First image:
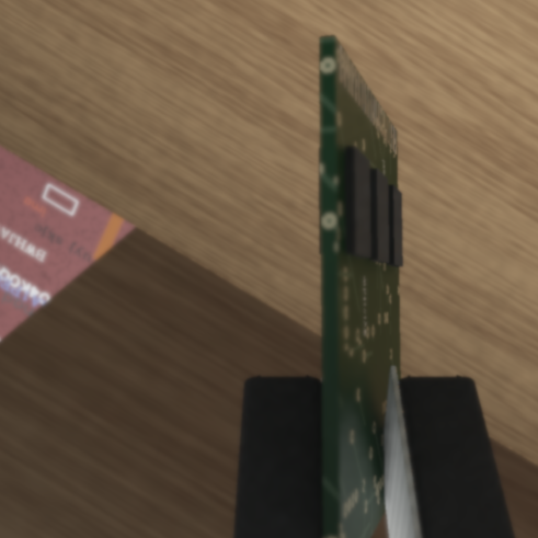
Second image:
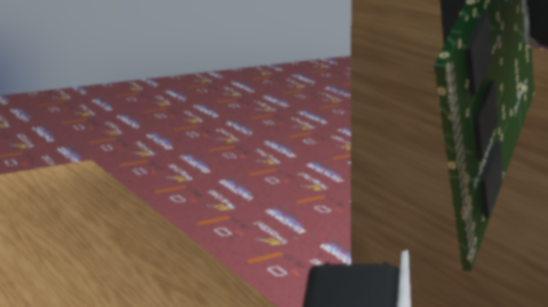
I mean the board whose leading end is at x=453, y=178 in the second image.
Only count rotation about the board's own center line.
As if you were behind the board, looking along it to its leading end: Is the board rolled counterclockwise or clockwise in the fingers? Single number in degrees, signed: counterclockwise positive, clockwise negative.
+15

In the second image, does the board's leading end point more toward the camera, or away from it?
Toward
